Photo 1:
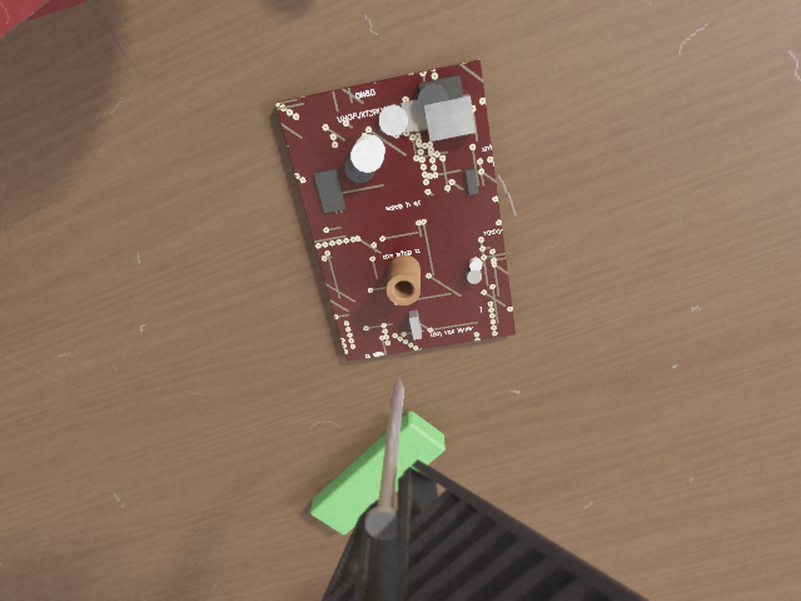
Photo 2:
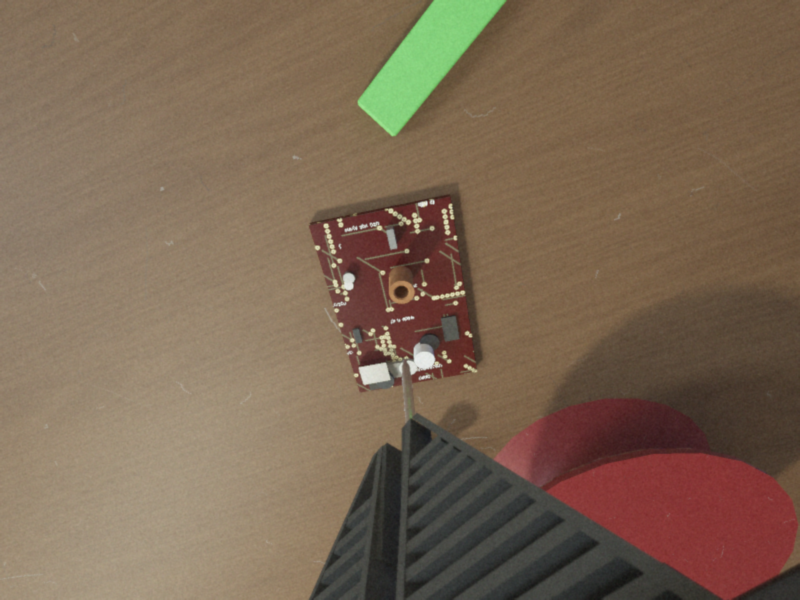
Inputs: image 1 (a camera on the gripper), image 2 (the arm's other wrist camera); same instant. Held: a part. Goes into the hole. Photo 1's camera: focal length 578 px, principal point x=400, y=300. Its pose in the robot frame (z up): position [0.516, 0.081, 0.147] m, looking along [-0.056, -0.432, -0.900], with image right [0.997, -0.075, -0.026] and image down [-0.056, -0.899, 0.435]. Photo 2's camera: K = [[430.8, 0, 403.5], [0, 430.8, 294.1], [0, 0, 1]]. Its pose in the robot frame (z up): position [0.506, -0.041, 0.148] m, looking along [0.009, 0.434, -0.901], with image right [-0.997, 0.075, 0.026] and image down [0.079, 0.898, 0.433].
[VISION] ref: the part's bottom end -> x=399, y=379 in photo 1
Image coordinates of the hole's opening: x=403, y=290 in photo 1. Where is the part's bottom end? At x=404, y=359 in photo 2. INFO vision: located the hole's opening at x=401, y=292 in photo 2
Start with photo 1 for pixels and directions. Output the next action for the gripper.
It's lined up and straight, so slide it straight in.
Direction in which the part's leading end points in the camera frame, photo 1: [0.05, -0.41, 0.91]
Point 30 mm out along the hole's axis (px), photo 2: x=404, y=339
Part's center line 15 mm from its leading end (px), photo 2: x=408, y=398
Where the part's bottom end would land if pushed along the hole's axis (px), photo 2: x=401, y=292
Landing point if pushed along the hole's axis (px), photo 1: x=403, y=290

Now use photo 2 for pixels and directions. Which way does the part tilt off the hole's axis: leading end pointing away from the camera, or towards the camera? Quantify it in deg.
1° towards

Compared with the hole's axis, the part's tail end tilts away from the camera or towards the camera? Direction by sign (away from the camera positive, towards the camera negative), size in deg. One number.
1
